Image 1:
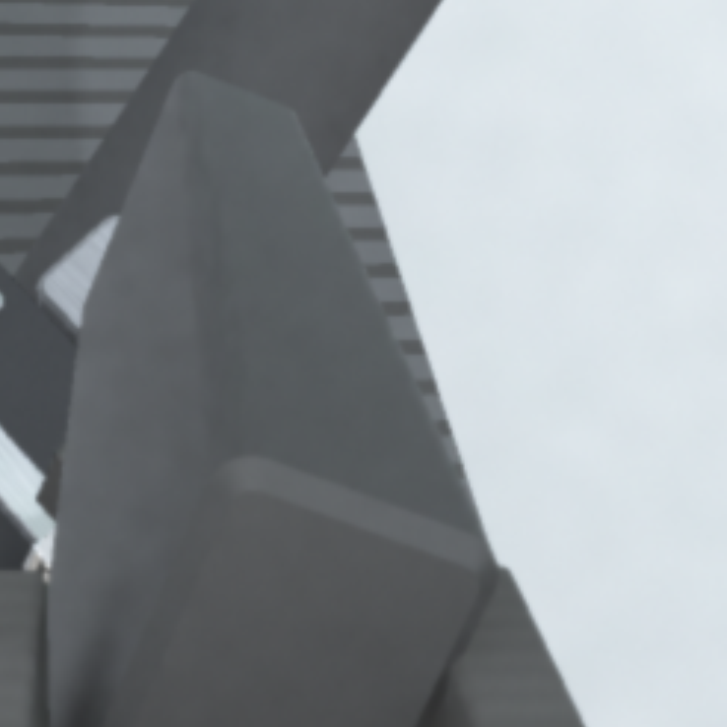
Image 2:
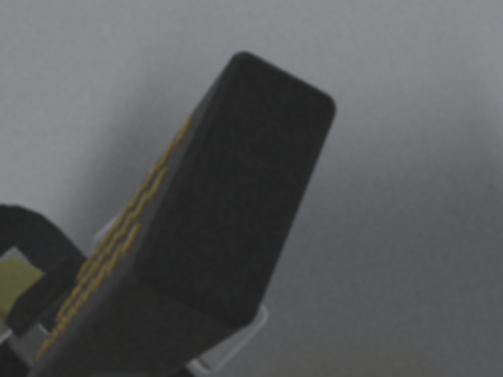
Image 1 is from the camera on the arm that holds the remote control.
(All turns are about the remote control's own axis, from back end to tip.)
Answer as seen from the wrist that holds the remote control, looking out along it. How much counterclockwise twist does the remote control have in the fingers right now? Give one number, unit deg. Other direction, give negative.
-22
